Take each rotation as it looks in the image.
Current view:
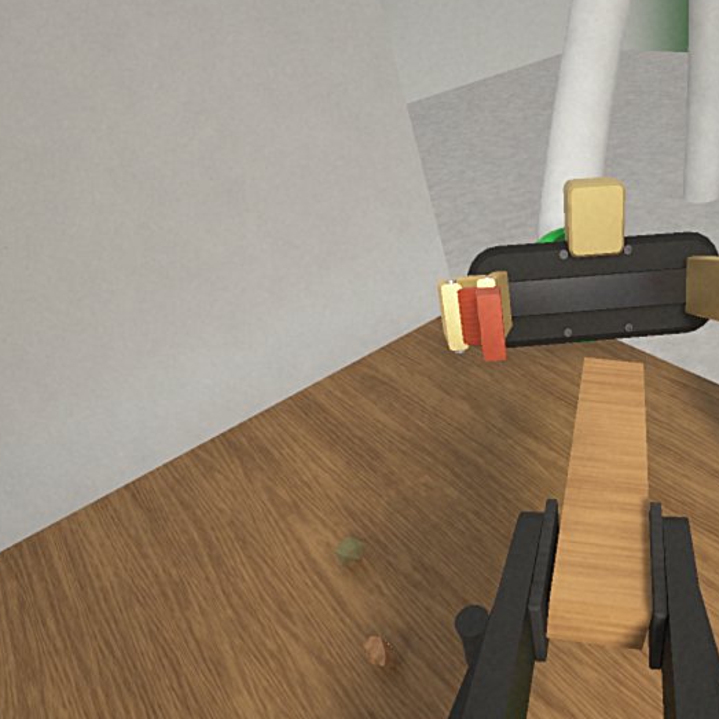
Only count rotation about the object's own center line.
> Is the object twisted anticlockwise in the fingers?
No
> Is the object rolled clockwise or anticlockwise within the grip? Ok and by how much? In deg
Clockwise, 7 degrees
